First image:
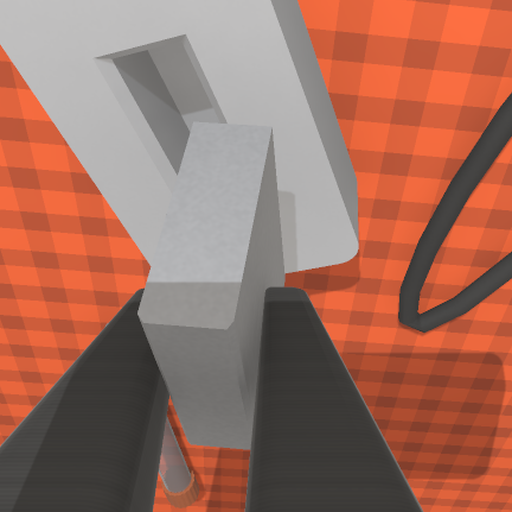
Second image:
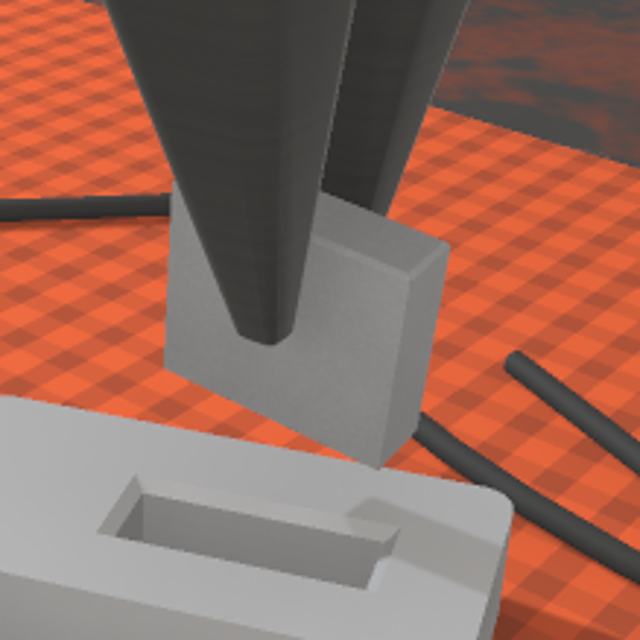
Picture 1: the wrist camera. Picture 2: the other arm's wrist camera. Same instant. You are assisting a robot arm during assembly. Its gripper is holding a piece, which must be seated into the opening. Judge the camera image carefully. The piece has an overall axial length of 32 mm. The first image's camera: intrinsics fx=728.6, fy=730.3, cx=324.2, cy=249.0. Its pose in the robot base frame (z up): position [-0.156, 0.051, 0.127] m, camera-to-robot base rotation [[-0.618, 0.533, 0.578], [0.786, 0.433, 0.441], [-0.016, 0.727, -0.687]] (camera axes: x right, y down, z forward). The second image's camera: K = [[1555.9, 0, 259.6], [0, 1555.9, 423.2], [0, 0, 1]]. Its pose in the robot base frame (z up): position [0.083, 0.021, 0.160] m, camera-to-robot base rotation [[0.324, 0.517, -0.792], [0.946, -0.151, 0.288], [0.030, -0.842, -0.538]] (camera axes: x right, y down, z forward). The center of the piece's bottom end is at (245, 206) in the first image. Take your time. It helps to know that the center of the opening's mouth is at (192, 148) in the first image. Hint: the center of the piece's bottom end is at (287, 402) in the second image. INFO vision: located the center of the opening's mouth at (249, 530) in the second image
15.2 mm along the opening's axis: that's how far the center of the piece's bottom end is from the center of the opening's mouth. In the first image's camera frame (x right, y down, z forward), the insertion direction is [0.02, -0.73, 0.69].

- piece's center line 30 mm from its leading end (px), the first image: (208, 384)
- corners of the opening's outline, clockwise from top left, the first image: (109, 65), (179, 47), (260, 216), (201, 228)
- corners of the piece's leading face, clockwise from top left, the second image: (170, 371), (207, 341), (408, 435), (375, 469)
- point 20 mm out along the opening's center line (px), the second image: (253, 408)
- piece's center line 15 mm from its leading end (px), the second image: (297, 315)
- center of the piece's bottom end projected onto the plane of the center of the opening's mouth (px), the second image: (283, 492)
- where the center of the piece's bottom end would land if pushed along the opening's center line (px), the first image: (253, 143)
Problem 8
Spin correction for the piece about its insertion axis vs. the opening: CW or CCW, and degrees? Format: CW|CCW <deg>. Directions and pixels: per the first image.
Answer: CCW 16
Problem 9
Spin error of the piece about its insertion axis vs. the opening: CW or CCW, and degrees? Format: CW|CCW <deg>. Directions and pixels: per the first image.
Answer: CW 16
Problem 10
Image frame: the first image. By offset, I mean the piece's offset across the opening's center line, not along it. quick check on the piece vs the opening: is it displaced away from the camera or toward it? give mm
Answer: toward the camera, 3.5 mm
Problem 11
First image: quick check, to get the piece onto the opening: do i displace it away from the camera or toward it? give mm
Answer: away from the camera, 3.5 mm
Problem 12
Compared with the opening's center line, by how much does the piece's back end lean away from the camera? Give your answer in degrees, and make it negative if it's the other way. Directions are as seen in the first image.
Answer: 7
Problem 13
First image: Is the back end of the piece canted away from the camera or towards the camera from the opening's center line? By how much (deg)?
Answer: away, 7 degrees
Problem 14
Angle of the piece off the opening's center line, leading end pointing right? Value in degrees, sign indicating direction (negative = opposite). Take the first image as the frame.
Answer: 3
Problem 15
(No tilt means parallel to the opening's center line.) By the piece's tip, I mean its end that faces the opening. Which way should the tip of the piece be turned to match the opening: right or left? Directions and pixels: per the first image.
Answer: Left
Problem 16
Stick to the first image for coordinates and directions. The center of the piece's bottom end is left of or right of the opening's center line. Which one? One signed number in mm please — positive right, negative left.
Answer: 9.9
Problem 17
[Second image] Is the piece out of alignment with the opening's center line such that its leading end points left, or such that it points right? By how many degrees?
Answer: left, 3 degrees
